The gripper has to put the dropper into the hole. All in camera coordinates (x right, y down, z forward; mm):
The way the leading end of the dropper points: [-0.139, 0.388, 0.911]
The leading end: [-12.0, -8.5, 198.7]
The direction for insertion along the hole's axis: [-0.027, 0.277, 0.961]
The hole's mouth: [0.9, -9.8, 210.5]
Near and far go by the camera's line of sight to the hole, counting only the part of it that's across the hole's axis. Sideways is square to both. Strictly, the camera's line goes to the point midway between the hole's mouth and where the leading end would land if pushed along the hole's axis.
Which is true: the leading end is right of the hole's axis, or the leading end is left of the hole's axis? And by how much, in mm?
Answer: 13.2 mm left
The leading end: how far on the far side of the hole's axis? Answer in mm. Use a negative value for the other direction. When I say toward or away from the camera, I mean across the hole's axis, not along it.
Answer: -4.4
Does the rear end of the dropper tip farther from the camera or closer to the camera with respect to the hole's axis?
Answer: Farther
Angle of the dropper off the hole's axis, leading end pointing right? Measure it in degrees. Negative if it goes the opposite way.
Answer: -6
